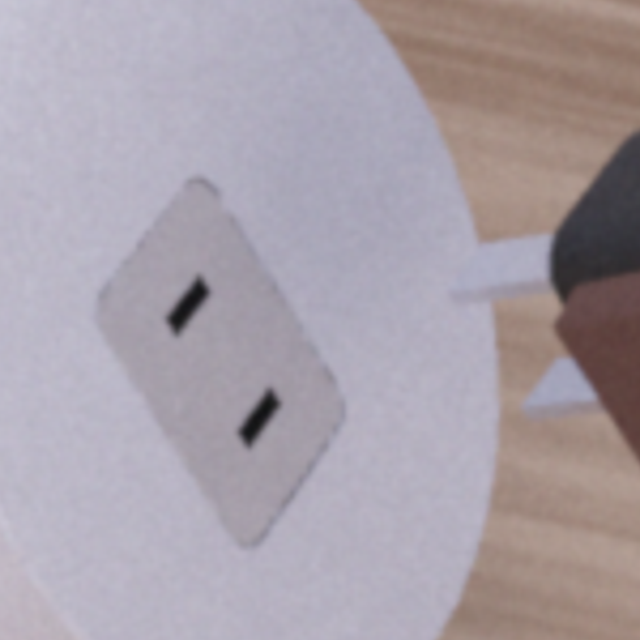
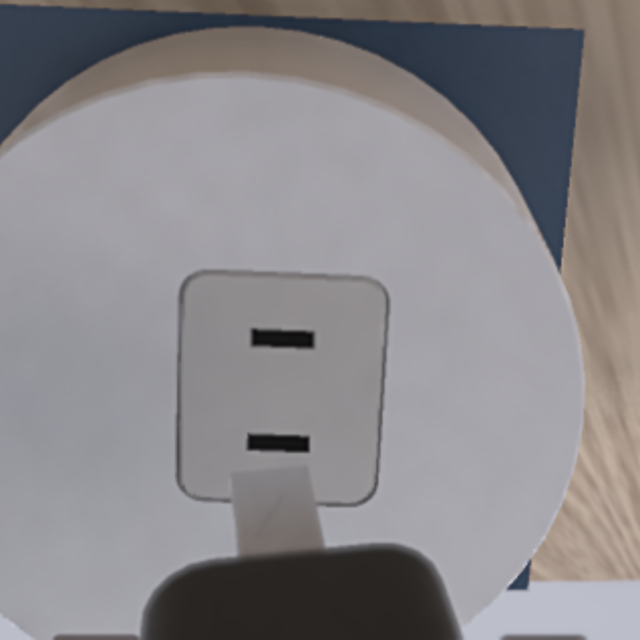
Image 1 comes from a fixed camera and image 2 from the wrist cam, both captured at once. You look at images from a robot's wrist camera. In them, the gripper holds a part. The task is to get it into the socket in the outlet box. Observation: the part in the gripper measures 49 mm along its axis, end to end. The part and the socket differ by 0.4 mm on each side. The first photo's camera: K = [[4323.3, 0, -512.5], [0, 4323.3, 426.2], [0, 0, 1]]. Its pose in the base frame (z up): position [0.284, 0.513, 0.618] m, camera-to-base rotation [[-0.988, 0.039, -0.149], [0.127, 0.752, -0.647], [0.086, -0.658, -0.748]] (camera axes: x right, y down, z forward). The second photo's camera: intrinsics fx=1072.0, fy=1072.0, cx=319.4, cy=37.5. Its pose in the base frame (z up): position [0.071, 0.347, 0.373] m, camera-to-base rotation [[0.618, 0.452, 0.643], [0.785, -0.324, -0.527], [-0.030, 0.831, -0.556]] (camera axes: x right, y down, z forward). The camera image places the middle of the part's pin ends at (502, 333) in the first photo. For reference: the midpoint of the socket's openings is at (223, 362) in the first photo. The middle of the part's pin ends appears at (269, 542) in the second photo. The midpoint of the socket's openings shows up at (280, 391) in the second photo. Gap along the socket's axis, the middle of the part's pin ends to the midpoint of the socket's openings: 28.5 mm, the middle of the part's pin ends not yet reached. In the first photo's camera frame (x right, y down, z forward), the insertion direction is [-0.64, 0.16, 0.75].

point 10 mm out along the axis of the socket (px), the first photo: (312, 342)
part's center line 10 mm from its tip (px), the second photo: (282, 632)
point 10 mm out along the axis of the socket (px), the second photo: (276, 445)
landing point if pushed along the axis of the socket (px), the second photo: (281, 364)
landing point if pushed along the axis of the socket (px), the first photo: (242, 390)

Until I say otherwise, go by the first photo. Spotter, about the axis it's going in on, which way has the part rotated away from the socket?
Counterclockwise

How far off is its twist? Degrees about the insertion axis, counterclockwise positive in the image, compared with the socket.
+2.5

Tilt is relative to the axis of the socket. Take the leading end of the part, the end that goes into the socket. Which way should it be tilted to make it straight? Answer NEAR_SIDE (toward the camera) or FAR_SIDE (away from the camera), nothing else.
NEAR_SIDE

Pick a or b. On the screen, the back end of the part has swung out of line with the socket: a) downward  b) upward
a

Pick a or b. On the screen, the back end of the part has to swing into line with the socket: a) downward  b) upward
b

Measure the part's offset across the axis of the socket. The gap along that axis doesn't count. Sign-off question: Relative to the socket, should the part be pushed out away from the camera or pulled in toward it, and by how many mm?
In toward the camera, 1.6 mm

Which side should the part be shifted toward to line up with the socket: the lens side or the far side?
the lens side

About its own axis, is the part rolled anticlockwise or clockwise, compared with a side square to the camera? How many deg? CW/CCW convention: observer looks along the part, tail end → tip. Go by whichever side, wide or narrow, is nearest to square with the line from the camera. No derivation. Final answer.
35.3° anticlockwise

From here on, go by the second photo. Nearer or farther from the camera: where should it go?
farther

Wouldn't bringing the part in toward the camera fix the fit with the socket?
No
